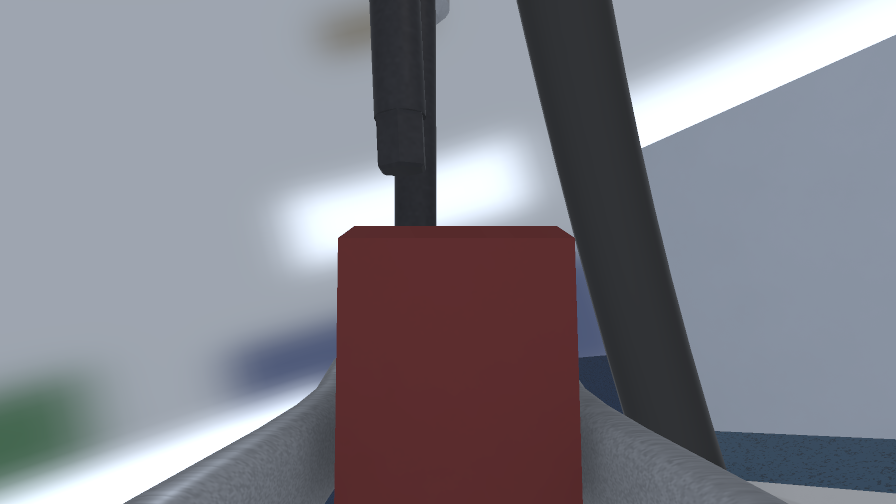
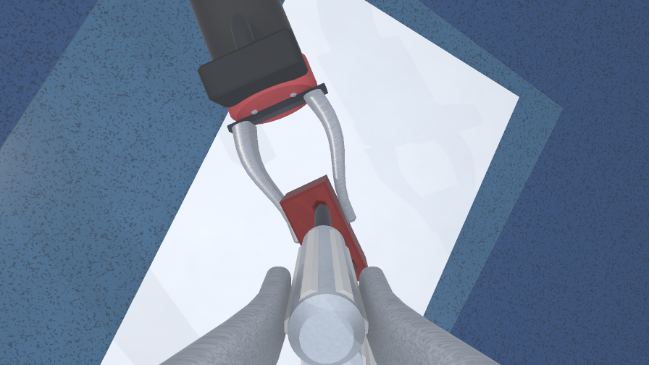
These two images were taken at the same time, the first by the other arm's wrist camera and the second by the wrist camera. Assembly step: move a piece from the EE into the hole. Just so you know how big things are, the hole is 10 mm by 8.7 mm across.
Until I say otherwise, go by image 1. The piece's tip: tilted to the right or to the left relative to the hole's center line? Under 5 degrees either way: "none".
none
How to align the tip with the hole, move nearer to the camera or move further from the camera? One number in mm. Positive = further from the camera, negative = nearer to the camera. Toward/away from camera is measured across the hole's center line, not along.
-0.3
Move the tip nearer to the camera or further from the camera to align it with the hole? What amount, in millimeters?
Nearer, 0.3 mm
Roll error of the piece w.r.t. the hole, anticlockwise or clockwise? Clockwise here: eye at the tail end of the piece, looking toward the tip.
Clockwise
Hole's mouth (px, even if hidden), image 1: (413, 236)
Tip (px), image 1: (402, 171)
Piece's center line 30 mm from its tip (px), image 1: (395, 14)
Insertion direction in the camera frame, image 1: [0.01, 1.00, -0.09]
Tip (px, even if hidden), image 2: (322, 210)
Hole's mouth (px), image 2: (320, 207)
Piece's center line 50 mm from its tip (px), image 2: (323, 228)
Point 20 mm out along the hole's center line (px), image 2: (318, 214)
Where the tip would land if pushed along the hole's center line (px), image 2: (323, 206)
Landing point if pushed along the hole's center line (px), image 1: (402, 236)
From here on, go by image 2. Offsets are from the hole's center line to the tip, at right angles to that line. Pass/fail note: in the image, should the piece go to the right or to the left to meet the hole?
To the left
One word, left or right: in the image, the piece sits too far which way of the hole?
right
